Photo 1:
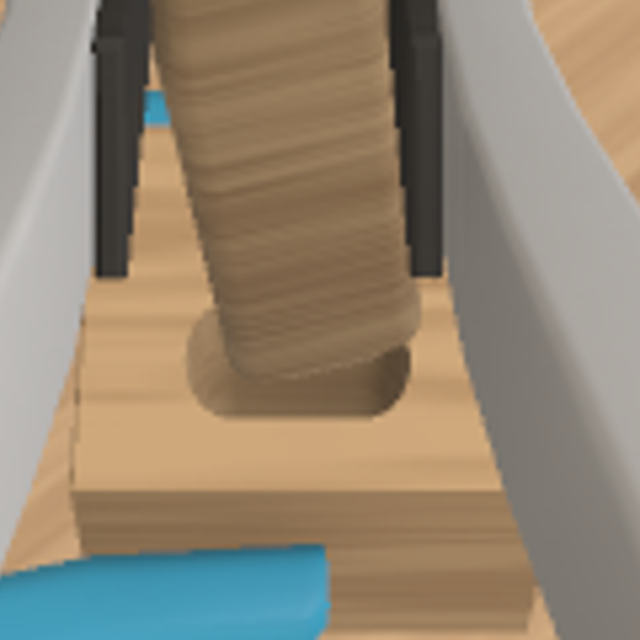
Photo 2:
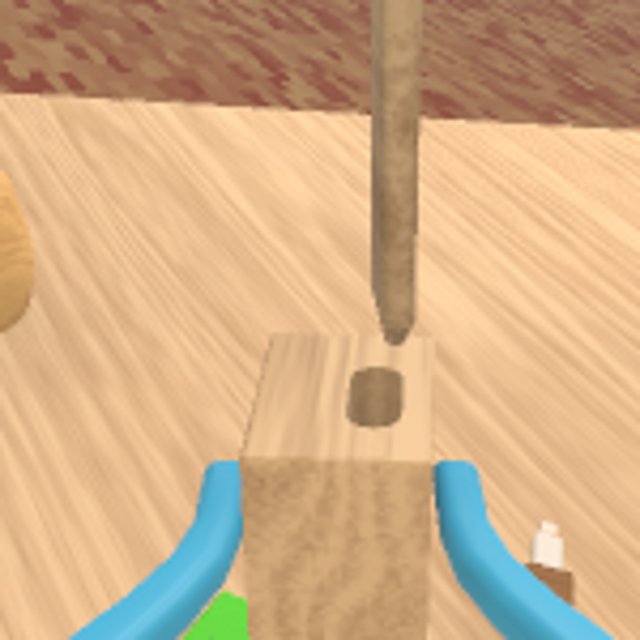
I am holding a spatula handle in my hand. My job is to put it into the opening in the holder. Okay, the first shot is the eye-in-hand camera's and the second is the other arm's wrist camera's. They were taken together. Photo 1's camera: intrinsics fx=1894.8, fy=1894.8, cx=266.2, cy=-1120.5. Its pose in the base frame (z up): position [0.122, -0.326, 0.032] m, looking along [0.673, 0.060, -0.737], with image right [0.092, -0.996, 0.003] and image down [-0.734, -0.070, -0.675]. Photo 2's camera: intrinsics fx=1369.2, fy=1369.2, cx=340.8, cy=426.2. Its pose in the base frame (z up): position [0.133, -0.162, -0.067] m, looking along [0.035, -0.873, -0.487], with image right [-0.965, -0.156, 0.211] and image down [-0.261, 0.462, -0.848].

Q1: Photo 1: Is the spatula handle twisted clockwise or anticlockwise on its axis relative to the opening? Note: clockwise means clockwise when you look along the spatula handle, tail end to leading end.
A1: anticlockwise
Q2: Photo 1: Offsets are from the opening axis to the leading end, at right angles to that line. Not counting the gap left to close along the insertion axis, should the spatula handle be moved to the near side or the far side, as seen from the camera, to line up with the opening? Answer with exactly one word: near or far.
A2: far
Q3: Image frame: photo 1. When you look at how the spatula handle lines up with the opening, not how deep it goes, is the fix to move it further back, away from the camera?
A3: Yes
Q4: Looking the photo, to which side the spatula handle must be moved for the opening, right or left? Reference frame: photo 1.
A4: Left
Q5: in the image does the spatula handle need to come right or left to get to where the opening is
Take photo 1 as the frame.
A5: left
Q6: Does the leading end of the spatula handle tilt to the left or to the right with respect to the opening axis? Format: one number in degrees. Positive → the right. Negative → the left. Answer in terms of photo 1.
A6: 4
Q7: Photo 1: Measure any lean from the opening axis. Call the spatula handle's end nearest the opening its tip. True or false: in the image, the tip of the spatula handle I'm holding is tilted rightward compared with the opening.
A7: True
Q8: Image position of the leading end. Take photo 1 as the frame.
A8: (327,347)
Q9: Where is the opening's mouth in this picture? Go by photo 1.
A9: (297,358)
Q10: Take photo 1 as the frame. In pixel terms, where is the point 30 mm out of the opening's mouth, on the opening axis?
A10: (297,193)
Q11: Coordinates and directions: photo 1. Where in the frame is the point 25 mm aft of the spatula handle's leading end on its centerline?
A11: (303,205)
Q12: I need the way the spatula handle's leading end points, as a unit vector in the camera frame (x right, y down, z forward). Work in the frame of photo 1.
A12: [0.08, 0.82, 0.57]
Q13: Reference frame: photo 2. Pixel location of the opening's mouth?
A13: (375,396)
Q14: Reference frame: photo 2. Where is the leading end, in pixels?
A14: (392,329)
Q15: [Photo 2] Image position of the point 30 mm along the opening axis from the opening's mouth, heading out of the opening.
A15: (376,186)
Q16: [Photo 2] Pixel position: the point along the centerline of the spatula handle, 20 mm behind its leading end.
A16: (393,191)
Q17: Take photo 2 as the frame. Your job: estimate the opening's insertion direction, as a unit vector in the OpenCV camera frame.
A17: [0.01, 0.87, 0.50]
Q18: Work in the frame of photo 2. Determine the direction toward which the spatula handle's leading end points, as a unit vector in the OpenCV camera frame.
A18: [0.01, 0.83, 0.56]
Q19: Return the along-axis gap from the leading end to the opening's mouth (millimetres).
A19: 9.2
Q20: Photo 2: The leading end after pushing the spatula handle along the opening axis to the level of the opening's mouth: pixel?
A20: (391,389)
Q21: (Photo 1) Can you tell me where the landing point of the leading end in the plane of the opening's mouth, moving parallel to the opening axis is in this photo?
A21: (326,392)
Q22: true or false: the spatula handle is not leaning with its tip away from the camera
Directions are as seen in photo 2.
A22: false
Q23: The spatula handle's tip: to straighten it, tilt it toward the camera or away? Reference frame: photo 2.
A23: Toward, by 4°.
